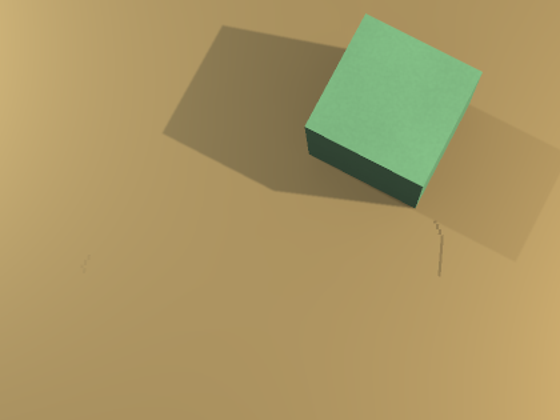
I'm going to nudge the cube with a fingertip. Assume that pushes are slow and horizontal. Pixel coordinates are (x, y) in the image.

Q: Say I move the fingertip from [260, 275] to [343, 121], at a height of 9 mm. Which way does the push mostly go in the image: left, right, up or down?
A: up

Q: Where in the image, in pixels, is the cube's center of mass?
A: [391, 115]

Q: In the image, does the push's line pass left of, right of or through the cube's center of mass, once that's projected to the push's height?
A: Left of it

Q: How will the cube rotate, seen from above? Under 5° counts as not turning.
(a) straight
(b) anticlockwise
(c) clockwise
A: c
